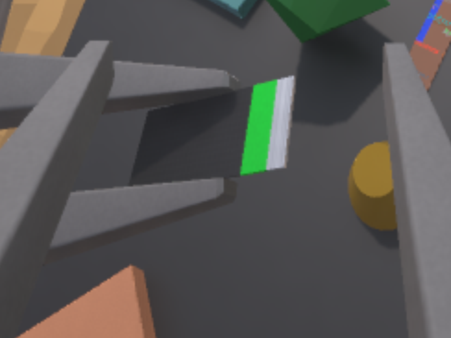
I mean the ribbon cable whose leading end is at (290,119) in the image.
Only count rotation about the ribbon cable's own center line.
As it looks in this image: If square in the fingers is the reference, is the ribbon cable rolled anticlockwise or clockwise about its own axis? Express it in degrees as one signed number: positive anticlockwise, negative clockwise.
-12
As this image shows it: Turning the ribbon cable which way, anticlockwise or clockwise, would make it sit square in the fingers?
Anticlockwise
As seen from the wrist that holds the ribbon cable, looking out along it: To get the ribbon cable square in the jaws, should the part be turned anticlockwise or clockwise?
Clockwise
